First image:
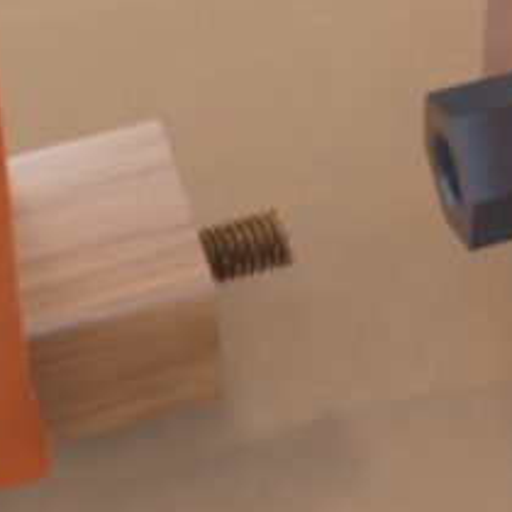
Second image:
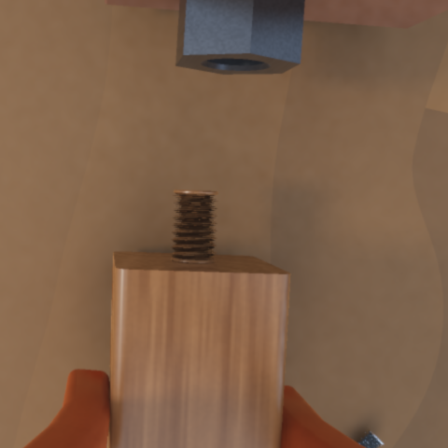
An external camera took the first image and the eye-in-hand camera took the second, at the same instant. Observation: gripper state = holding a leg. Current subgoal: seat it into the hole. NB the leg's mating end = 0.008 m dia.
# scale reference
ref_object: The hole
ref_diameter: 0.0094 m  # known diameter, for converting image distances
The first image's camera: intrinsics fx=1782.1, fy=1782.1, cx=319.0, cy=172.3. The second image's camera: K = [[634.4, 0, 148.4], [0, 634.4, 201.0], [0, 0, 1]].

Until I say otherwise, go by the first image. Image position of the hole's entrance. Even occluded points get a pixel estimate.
[447, 172]
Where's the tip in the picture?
[284, 236]
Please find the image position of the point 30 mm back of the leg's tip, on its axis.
[51, 296]
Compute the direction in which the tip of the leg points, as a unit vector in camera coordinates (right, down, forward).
[0.95, -0.24, 0.19]
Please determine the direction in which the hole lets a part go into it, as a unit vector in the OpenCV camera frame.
[0.96, -0.24, 0.15]
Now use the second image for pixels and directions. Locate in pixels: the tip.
[195, 190]
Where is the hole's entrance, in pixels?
[235, 64]
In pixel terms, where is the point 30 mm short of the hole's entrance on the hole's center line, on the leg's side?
[222, 256]
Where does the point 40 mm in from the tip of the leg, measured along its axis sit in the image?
[186, 421]
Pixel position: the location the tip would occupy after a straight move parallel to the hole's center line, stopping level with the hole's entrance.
[203, 72]
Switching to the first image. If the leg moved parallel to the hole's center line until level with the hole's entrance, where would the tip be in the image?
[436, 197]
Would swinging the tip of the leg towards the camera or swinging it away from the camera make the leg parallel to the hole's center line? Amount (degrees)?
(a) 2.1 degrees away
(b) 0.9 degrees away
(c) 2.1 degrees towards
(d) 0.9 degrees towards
c
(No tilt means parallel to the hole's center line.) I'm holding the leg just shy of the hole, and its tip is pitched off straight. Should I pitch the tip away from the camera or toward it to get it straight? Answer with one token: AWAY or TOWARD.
TOWARD
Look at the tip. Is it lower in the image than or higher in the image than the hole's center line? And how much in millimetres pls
lower, 2.7 mm
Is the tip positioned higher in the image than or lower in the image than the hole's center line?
lower
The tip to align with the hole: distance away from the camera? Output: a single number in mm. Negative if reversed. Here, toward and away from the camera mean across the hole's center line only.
-10.0
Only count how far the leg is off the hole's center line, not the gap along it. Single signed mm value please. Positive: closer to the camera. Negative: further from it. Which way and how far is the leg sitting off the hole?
-10.0
